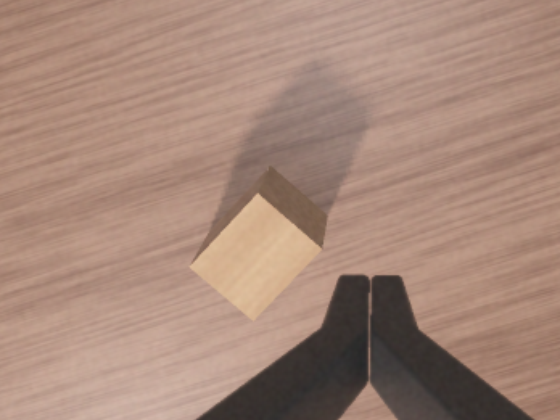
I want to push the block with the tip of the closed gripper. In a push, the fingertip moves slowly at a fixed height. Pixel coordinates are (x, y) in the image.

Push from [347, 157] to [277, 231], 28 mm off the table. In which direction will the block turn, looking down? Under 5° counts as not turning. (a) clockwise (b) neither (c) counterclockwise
b
